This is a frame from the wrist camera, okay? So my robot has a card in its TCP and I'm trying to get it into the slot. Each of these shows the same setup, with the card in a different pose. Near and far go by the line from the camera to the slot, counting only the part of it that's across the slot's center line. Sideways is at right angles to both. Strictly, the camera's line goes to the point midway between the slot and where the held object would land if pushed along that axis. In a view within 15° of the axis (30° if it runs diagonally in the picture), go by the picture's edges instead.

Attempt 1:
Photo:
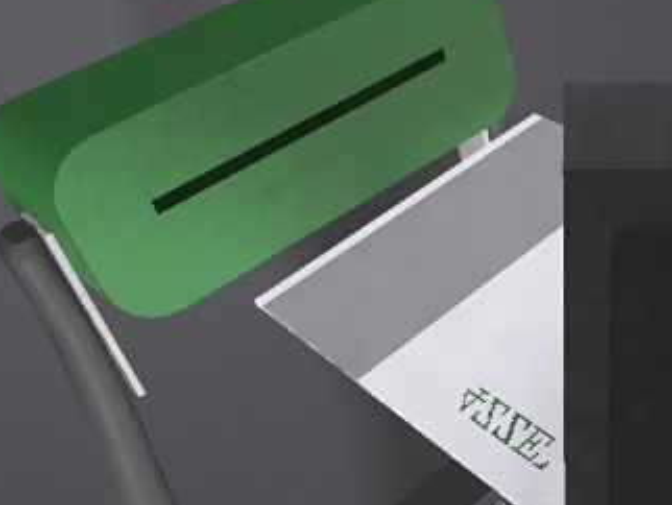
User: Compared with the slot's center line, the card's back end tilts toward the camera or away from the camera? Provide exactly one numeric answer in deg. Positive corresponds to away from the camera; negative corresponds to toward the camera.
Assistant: 5.1
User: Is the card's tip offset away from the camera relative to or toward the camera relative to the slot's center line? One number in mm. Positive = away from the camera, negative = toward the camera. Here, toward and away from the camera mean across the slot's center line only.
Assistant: 6.8
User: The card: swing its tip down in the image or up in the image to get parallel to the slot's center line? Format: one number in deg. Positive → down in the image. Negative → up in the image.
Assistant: 5.4
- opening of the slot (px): (312, 124)
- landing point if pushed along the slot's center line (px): (334, 173)

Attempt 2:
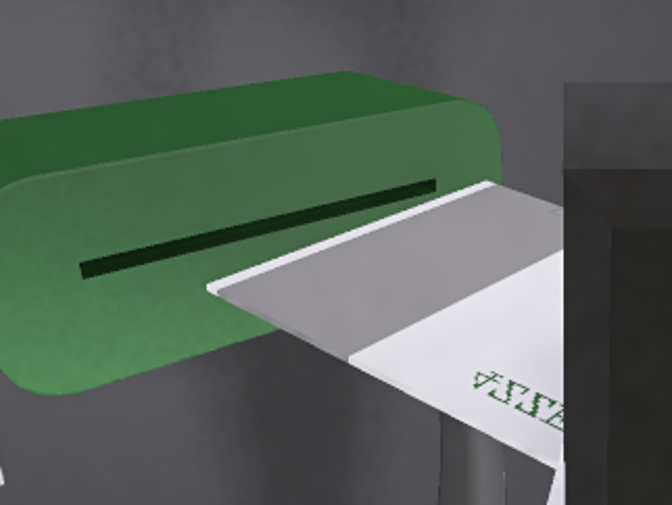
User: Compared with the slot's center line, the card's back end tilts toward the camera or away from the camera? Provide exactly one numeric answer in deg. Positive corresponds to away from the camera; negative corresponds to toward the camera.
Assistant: 13.8
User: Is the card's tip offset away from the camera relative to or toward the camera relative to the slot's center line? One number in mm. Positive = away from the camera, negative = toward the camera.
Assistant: 7.2
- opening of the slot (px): (280, 222)
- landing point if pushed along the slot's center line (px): (332, 212)

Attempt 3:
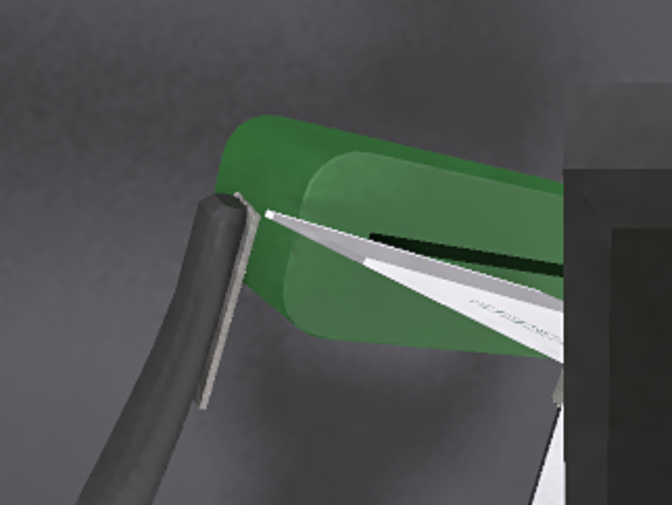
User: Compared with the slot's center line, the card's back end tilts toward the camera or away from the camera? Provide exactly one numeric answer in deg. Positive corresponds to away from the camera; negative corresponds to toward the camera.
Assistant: 6.1
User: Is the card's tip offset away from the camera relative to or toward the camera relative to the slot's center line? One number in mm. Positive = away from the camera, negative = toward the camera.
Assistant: -19.8
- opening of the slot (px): (512, 262)
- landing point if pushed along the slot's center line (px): (406, 251)

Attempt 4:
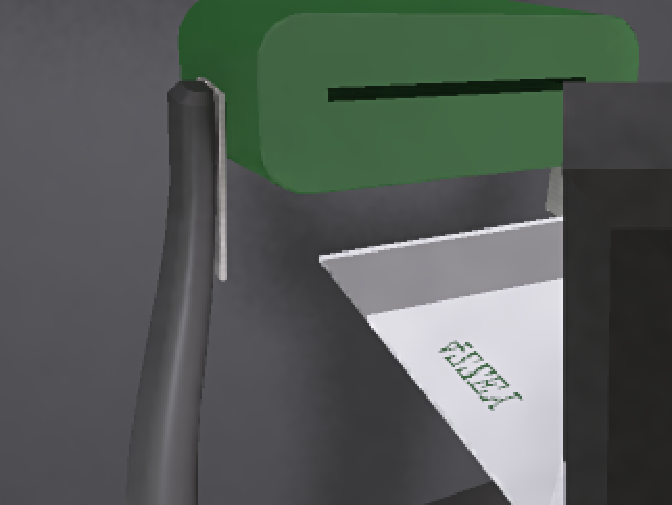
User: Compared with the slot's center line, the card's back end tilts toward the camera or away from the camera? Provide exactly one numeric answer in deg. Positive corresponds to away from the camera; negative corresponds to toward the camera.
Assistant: -10.1
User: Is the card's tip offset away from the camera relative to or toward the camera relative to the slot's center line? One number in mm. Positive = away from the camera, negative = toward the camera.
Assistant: -4.8
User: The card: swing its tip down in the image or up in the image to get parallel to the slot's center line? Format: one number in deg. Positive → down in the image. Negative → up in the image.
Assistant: 4.7
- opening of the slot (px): (468, 88)
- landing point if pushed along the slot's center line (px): (408, 196)

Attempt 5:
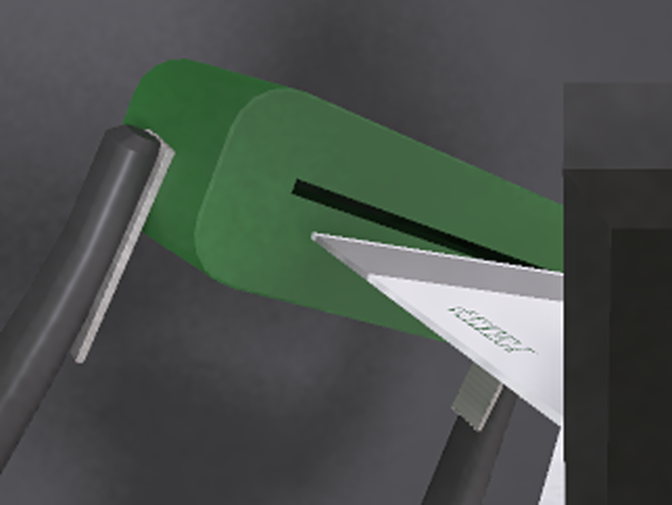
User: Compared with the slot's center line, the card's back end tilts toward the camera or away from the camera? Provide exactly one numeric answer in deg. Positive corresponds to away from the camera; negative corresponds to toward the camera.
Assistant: -11.6
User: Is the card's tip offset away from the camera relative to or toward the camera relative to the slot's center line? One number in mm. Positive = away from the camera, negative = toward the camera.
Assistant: 3.8
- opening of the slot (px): (438, 237)
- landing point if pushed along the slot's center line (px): (452, 252)
